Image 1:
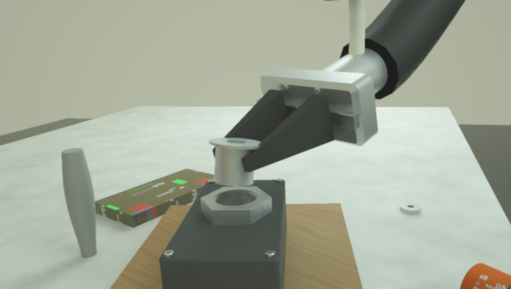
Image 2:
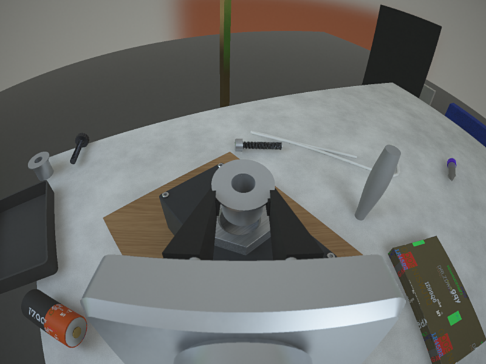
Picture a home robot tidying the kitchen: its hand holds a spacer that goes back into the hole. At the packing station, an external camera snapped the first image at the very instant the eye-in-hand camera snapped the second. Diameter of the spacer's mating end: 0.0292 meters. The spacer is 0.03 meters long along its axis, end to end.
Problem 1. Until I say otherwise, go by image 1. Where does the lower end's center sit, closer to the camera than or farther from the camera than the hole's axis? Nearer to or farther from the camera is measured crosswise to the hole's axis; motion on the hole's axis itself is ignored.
Farther
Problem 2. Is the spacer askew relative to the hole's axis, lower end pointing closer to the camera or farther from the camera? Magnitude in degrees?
Closer, 5°
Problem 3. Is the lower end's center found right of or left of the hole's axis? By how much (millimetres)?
Left, 0.7 mm
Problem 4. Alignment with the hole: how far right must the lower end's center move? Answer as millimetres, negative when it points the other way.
0.7
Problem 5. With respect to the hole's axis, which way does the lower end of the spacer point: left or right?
Left
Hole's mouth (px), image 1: [235, 197]
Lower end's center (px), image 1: [233, 181]
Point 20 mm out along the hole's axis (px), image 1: [233, 171]
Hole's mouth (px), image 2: [239, 217]
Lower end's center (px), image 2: [242, 207]
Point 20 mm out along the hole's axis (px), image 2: [240, 199]
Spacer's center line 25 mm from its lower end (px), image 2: [243, 187]
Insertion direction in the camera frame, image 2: [-0.04, 0.72, 0.70]
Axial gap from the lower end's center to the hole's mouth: 11.8 mm
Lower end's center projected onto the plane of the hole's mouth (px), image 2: [241, 218]
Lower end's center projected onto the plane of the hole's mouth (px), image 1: [234, 196]
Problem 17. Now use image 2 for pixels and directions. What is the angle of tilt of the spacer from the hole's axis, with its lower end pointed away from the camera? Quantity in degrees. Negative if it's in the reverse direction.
9
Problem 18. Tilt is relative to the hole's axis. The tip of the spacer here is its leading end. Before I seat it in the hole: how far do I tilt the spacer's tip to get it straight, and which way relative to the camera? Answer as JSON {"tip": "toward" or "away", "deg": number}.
{"tip": "toward", "deg": 9}
